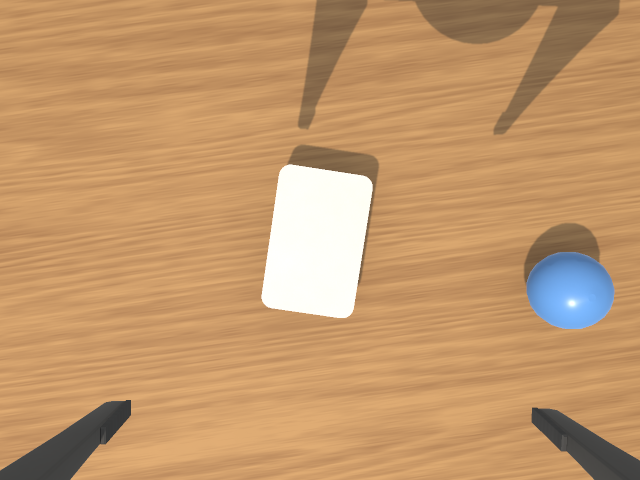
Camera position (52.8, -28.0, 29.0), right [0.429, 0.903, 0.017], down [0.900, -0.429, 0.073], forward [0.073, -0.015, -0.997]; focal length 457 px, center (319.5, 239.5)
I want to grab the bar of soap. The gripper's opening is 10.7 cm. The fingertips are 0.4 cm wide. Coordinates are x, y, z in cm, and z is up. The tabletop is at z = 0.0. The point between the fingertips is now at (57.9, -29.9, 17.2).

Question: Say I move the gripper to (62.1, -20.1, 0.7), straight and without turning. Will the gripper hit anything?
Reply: Yes.

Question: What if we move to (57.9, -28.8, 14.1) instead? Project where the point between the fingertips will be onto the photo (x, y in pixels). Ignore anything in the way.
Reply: (359, 355)

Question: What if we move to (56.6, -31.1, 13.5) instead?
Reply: (280, 344)
